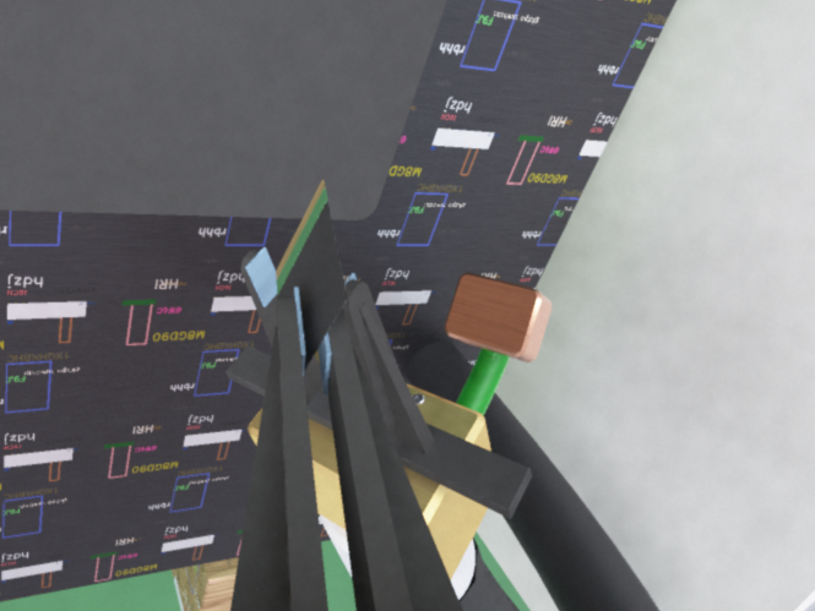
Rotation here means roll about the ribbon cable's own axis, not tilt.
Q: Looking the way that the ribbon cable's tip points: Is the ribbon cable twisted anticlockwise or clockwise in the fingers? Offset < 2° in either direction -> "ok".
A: clockwise

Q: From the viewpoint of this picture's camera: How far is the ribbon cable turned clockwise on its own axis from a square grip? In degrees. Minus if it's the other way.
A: 21
